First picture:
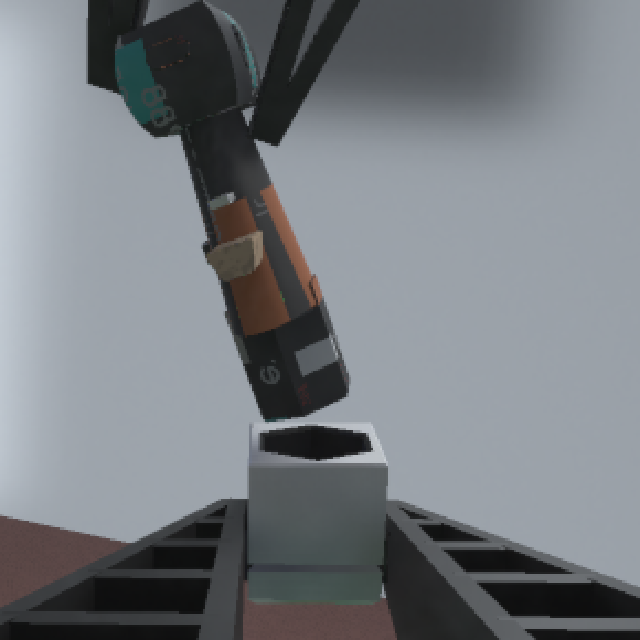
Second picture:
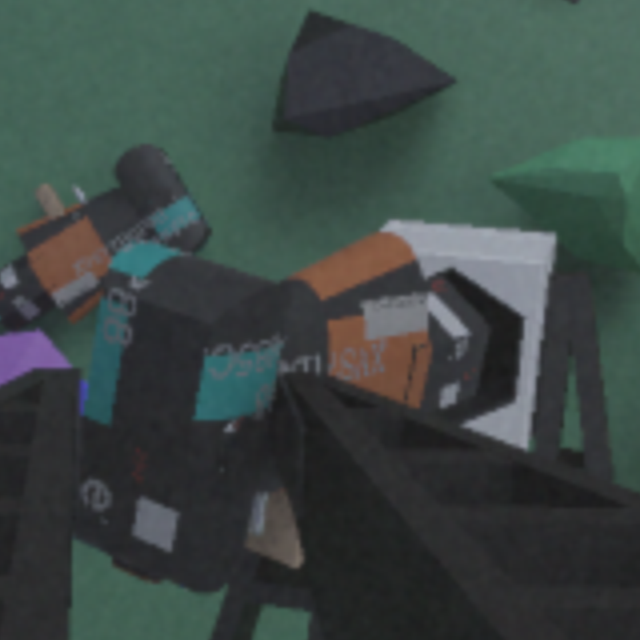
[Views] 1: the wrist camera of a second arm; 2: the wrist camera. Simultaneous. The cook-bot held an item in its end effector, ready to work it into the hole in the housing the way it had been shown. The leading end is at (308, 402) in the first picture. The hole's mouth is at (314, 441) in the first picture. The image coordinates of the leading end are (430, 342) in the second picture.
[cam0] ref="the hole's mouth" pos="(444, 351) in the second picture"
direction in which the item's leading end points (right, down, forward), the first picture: [0.35, 0.88, 0.32]
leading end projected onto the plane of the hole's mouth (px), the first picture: (307, 437)
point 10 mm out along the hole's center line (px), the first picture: (316, 380)
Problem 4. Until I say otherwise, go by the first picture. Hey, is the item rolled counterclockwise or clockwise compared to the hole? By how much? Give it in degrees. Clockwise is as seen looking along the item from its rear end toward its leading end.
7 degrees clockwise
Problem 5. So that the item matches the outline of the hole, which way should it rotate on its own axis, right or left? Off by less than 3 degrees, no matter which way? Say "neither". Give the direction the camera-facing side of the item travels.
right
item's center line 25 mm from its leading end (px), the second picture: (322, 374)
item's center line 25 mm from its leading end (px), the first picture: (256, 253)
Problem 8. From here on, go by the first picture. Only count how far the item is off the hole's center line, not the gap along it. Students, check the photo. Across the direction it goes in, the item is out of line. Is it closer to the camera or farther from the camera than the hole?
Farther
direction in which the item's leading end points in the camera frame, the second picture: [0.61, -0.16, 0.77]
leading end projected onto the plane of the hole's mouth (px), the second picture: (436, 333)
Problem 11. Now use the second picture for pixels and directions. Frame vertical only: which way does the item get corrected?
Toward the bottom
